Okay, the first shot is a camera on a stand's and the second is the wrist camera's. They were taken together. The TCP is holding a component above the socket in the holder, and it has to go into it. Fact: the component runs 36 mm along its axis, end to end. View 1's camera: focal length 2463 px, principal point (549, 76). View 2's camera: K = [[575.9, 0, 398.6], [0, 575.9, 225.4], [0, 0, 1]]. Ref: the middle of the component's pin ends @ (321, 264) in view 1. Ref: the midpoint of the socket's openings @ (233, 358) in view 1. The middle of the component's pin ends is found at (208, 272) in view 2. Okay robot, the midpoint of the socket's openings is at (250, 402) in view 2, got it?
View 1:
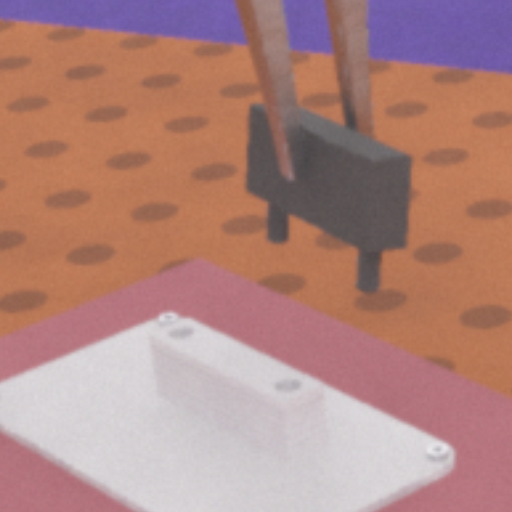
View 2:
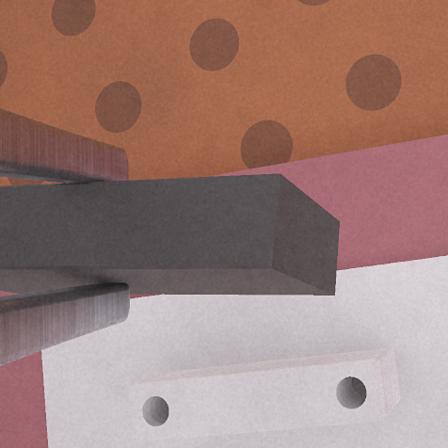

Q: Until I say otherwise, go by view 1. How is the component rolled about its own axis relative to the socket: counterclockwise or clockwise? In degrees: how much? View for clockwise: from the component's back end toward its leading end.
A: Clockwise, 7 degrees
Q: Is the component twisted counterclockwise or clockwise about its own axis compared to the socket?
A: Clockwise
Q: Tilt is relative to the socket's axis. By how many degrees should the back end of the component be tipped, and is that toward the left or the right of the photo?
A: 9°, toward the left.
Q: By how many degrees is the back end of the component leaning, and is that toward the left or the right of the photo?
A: 9°, toward the right.
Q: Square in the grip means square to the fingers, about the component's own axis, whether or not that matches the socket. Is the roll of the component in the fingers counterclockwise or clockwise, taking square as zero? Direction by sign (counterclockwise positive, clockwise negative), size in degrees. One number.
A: 0
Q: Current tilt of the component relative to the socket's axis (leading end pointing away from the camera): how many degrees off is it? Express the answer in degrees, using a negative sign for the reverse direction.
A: -7
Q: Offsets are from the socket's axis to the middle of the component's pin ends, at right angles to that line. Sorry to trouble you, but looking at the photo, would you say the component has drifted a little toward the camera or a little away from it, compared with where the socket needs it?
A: away
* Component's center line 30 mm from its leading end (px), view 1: (326, 152)
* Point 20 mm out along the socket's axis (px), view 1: (224, 287)
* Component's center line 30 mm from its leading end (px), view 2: (97, 235)
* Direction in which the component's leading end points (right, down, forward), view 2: [0.22, 0.25, 0.94]
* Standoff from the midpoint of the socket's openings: 17 mm
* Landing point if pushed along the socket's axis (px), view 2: (247, 271)
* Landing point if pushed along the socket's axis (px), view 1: (327, 322)
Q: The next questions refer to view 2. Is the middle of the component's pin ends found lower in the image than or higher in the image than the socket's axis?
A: Higher
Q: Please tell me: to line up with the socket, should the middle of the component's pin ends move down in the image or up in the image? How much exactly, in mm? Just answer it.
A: Down, 28 mm
